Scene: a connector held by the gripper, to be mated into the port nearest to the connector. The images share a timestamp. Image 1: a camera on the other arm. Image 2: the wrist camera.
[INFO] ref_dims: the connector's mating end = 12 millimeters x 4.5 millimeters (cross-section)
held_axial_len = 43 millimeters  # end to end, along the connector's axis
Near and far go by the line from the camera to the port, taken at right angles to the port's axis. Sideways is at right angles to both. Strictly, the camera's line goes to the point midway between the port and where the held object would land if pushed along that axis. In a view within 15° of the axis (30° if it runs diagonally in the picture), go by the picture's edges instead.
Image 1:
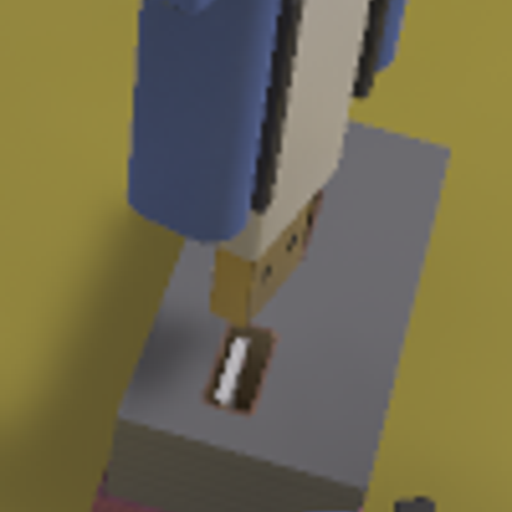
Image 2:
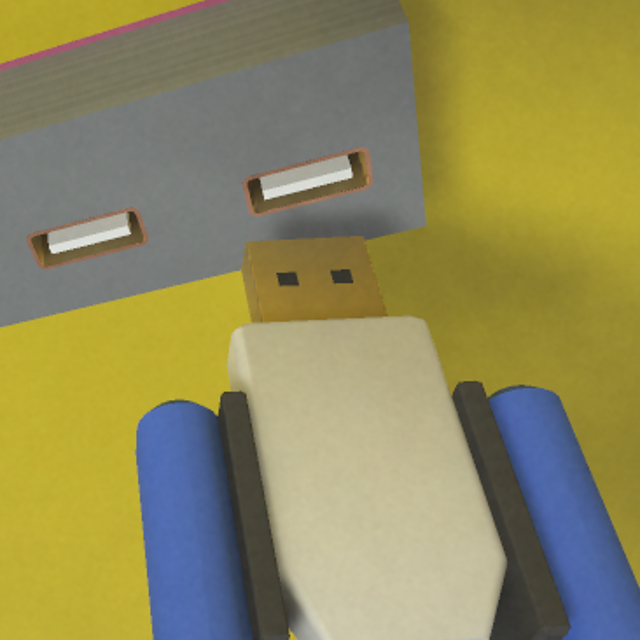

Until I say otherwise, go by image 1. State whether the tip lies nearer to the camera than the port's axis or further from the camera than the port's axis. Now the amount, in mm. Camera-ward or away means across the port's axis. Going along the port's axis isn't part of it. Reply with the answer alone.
Further, 2.5 mm
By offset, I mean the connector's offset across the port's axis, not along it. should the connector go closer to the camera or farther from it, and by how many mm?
closer to the camera, 2.5 mm
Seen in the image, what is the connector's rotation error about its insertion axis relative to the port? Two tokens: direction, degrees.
clockwise 16
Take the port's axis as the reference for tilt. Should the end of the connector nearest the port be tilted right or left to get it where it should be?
left
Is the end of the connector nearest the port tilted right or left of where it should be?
right
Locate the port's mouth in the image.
(240, 366)
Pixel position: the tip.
(254, 288)
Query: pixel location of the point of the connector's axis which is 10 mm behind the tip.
(265, 217)
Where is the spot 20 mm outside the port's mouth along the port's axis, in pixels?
(272, 232)
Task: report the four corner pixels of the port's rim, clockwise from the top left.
(232, 321), (275, 333), (249, 414), (204, 401)
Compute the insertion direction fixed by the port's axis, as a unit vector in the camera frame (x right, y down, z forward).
[-0.13, 0.64, 0.76]
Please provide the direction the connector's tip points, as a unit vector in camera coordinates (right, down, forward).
[-0.08, 0.65, 0.75]
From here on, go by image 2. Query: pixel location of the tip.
(300, 252)
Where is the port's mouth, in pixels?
(307, 182)
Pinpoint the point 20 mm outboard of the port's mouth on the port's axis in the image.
(344, 315)
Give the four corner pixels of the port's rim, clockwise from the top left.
(246, 180), (364, 149), (368, 185), (254, 213)
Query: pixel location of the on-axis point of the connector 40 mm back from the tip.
(391, 614)
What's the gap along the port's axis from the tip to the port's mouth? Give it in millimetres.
9.5 mm
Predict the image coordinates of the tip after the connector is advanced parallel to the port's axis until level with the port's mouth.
(285, 193)
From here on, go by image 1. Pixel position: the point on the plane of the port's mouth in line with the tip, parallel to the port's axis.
(239, 349)
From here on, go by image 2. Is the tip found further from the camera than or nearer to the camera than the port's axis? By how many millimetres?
Further, 0.6 mm
